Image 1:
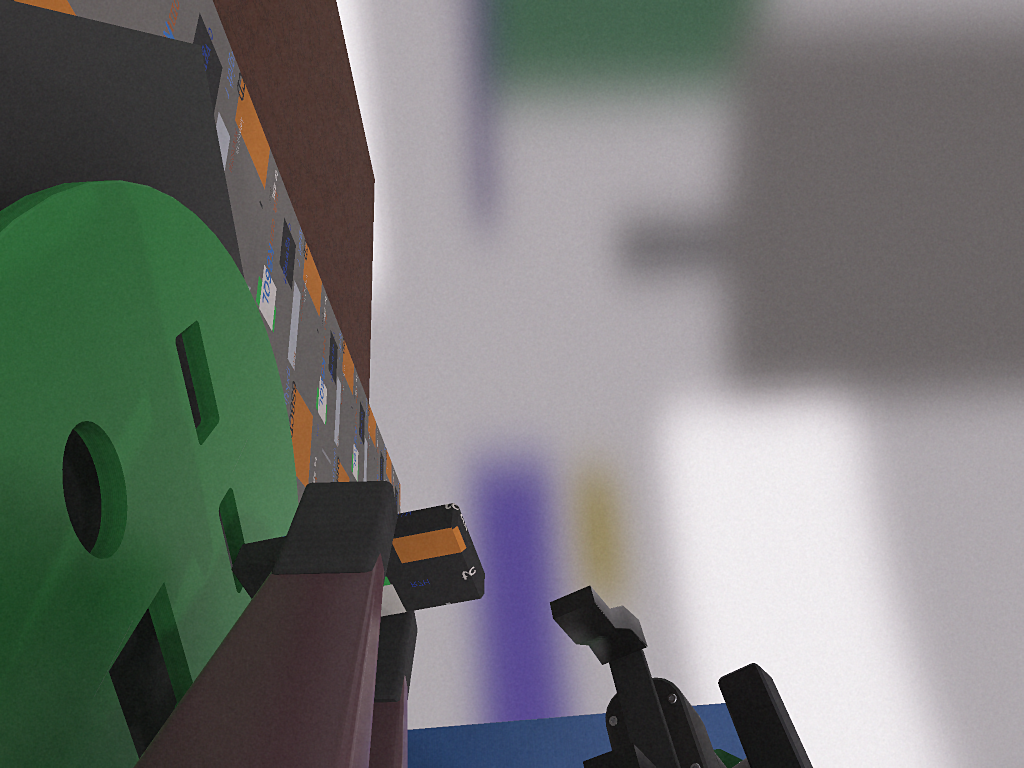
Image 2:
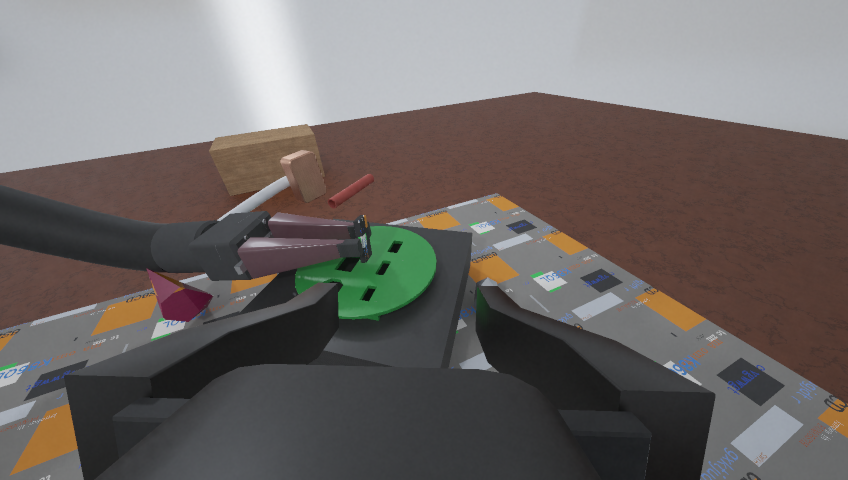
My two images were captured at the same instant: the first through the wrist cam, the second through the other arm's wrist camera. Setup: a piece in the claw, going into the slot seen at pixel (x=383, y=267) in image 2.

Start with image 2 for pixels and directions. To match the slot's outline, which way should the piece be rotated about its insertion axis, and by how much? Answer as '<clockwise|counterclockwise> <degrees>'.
clockwise 9
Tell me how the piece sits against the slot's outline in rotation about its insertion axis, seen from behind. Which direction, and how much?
Counterclockwise, 9 degrees
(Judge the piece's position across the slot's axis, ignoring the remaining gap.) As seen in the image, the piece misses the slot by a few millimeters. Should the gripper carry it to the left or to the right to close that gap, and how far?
To the right, 16 mm
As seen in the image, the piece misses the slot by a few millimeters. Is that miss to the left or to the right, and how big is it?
To the left, 16 mm
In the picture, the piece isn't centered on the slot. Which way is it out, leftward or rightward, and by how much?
Leftward, 16 mm
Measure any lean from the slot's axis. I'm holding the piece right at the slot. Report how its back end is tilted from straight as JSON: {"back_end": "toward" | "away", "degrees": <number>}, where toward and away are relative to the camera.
{"back_end": "away", "degrees": 13}
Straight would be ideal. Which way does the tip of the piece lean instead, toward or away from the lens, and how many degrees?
Toward the lens, 13°
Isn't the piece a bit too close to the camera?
No
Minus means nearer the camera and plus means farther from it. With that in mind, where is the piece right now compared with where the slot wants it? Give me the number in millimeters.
+8 mm
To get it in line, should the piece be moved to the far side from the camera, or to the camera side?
To the camera side, 8 mm.
